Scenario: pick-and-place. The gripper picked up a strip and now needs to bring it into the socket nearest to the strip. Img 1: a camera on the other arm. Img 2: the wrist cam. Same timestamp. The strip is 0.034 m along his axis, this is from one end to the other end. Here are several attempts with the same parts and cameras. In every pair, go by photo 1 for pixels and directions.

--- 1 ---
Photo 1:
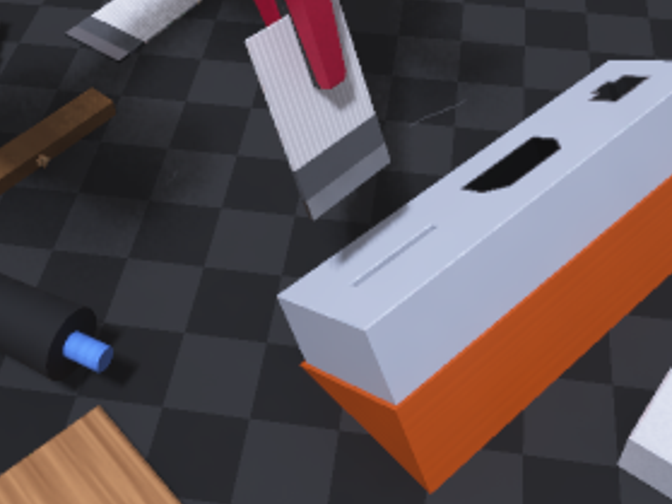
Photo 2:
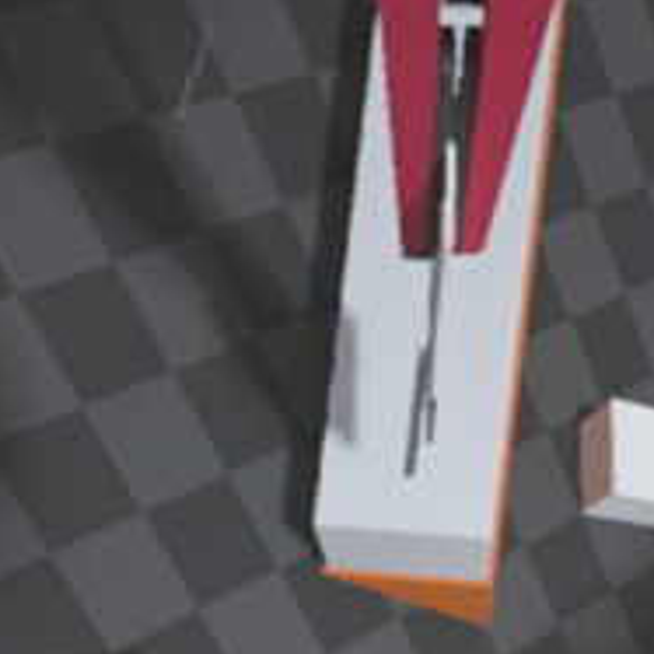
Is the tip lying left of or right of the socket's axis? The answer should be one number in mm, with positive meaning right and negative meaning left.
-3

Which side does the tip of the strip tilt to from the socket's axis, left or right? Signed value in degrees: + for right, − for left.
-3

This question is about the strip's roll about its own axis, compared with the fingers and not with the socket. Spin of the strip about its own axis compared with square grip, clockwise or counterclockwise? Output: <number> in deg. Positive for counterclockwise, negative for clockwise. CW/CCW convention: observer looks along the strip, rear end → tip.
0
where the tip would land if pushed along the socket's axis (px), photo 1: (385, 274)

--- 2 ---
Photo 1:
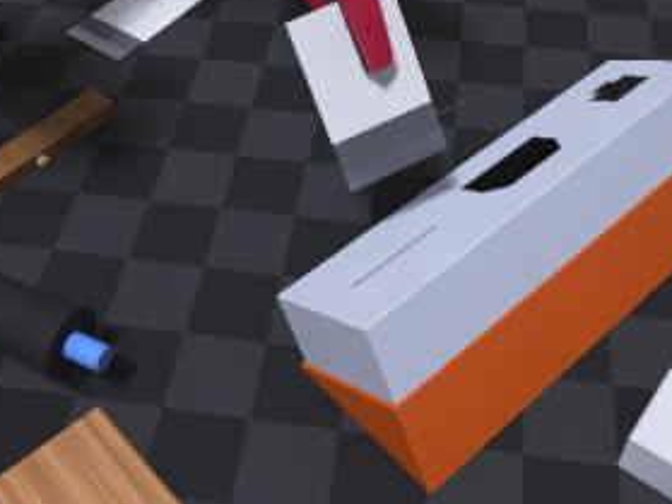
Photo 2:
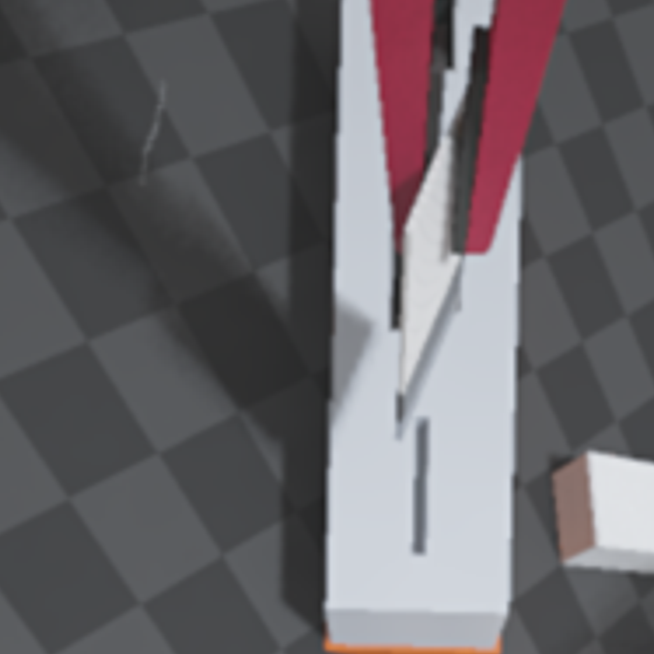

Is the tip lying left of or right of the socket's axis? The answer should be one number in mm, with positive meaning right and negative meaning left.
7

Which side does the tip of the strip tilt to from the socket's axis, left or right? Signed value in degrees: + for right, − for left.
-1

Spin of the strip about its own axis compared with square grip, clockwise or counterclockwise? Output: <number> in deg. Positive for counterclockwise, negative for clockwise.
-21
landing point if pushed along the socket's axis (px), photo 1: (423, 232)

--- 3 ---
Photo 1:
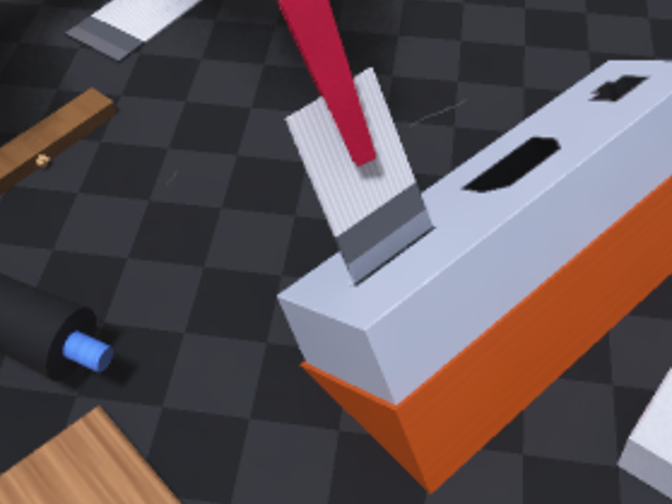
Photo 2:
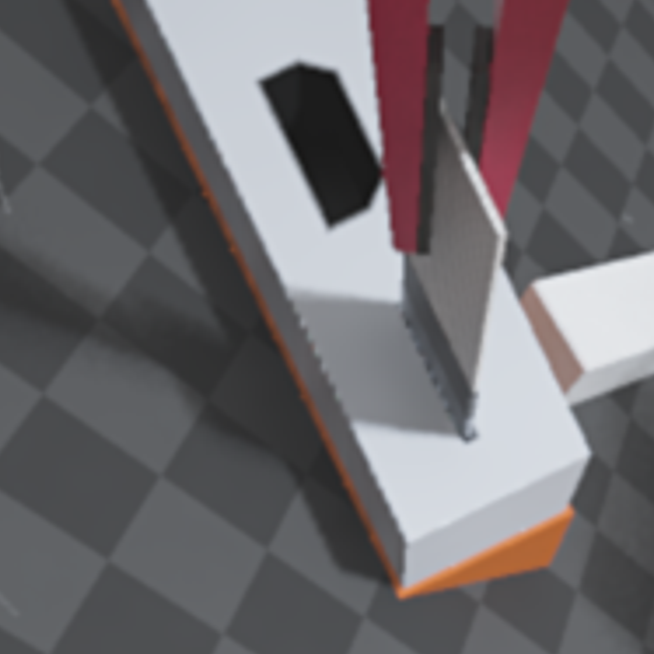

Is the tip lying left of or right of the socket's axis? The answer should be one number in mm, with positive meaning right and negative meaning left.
0

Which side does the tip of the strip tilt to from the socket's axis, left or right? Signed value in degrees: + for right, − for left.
0

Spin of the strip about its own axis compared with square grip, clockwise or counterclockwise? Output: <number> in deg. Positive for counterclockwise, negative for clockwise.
27
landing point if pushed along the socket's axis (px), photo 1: (393, 254)

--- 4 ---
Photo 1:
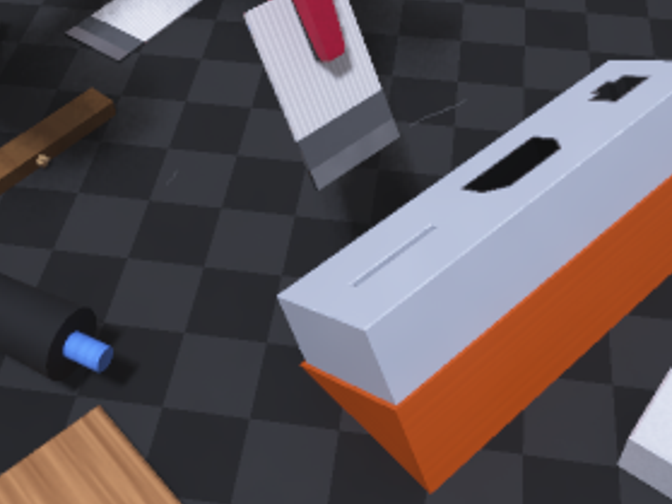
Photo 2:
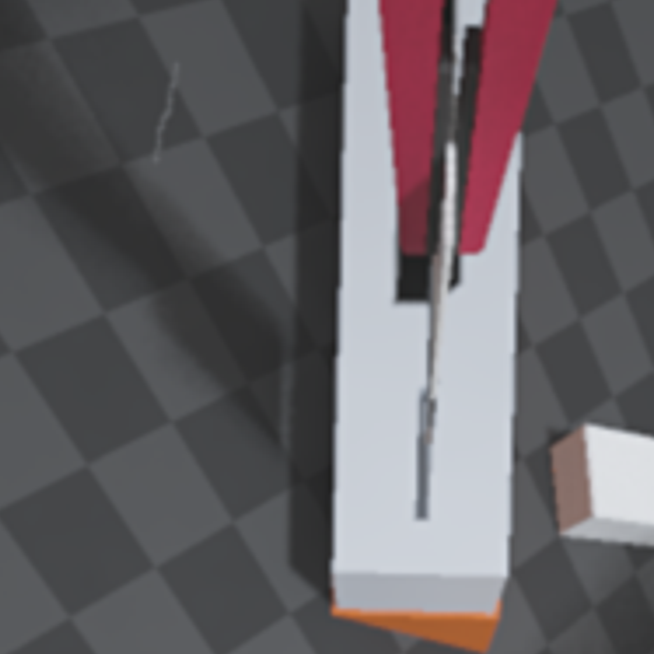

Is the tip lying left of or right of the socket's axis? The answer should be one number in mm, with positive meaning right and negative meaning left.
0

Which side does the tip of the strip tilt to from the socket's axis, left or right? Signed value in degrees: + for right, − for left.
0

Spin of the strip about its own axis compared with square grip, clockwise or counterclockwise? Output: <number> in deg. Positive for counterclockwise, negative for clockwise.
0
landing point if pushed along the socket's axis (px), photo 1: (394, 254)

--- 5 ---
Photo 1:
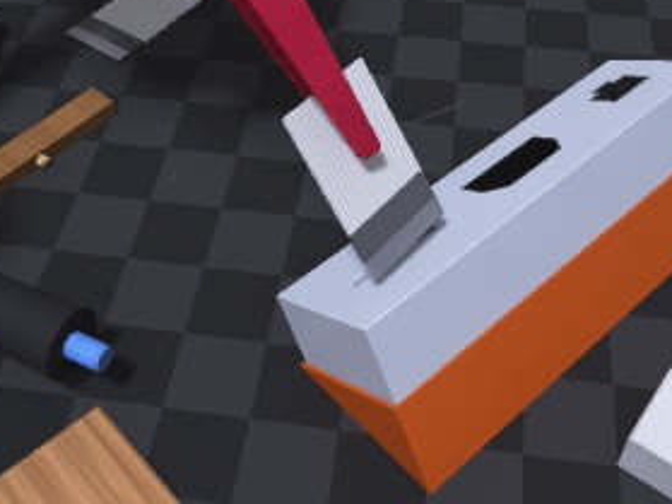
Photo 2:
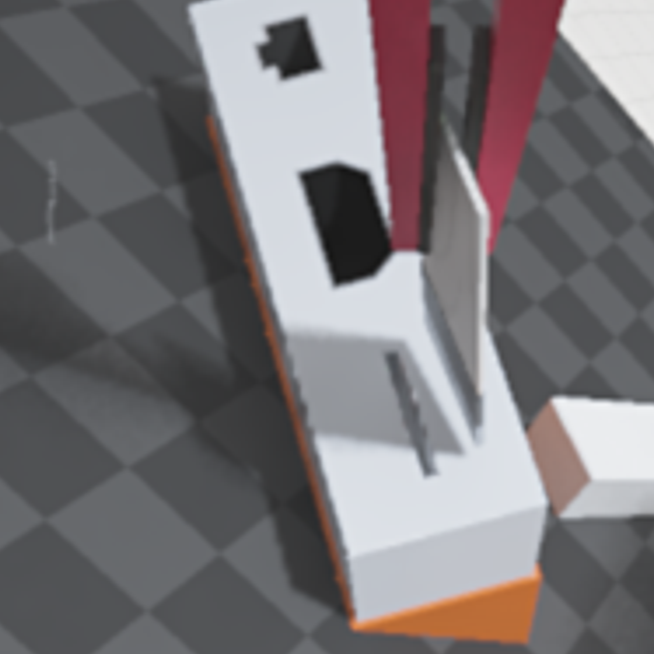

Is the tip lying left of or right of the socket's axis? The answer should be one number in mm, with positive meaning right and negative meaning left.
3

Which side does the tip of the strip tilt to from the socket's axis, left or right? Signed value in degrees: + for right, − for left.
7

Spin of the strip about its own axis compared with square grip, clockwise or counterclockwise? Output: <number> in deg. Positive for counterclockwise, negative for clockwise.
22
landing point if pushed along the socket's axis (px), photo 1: (415, 260)
